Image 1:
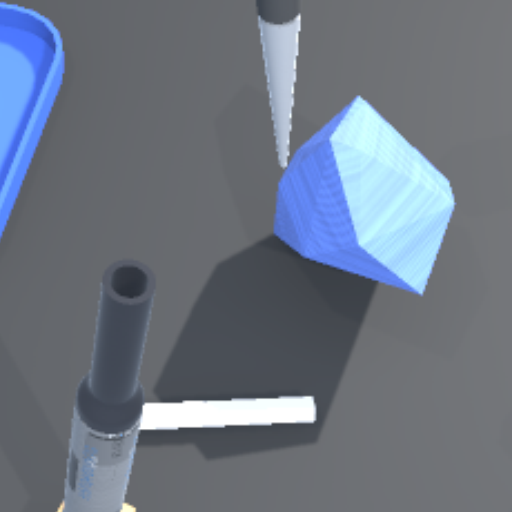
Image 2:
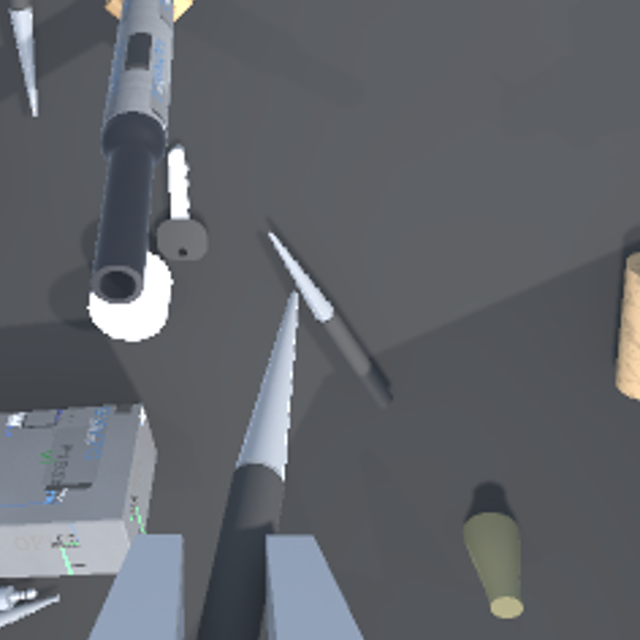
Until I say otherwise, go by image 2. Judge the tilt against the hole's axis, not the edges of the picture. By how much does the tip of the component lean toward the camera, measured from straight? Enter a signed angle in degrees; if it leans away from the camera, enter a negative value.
-3°
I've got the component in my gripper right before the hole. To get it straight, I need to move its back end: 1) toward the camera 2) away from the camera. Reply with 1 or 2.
2
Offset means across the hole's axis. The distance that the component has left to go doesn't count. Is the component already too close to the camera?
Yes
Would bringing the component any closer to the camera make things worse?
Yes
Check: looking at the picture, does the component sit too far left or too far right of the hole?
Too far right
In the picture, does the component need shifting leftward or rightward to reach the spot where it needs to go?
It needs shifting leftward.
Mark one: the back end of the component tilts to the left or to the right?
left
